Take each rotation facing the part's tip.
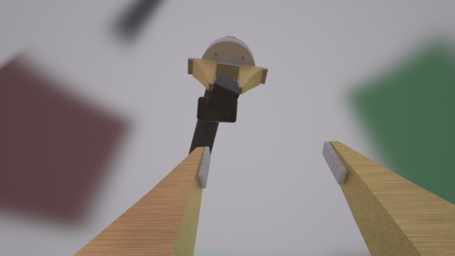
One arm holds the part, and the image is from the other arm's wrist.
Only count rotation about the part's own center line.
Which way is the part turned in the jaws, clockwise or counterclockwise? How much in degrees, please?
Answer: clockwise, 18 degrees
